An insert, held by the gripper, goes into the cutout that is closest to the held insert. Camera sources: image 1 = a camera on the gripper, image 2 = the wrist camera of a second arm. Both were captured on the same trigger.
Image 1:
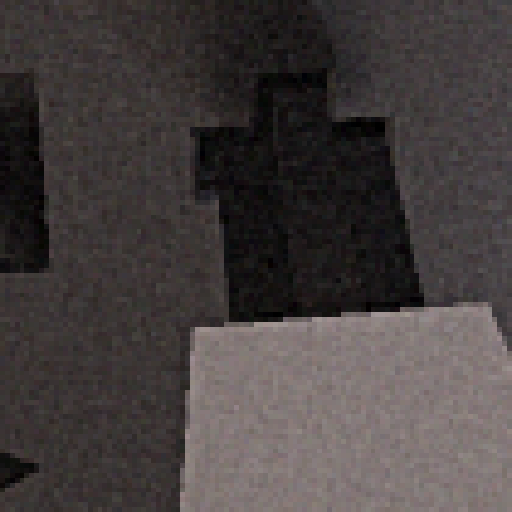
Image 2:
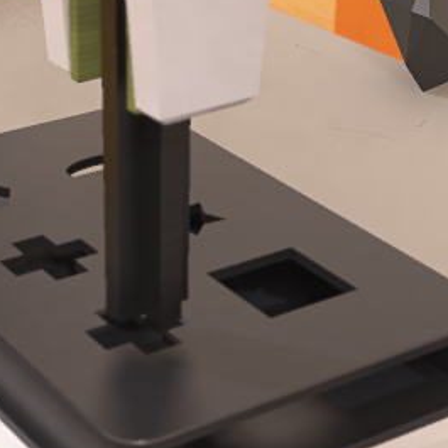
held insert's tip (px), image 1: (301, 163)
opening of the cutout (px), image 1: (293, 159)
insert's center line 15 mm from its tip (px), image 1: (319, 277)
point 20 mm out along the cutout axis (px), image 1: (316, 307)
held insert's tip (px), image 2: (147, 305)
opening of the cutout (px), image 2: (137, 327)
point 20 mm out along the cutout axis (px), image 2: (137, 220)
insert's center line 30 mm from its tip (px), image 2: (147, 136)
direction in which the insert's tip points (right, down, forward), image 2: [0.01, 0.88, 0.48]
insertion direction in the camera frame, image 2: [0.00, 0.87, 0.49]
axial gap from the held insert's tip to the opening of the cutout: 6 mm
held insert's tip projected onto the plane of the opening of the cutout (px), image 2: (147, 335)
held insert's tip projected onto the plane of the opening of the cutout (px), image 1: (295, 124)
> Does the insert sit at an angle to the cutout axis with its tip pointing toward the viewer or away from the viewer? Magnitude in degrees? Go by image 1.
0°
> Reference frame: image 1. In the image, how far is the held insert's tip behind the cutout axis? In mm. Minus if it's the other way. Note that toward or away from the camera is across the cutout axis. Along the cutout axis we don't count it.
-3
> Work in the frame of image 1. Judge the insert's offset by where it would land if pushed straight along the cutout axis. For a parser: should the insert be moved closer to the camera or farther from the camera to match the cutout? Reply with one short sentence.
It should be moved farther from the camera.
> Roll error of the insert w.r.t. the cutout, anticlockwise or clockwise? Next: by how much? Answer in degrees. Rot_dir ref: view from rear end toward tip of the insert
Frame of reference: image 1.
anticlockwise, 2°
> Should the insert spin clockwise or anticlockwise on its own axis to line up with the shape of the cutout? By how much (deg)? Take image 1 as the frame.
clockwise, 2°
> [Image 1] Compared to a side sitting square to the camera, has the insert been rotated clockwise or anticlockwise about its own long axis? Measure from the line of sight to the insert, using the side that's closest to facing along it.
clockwise
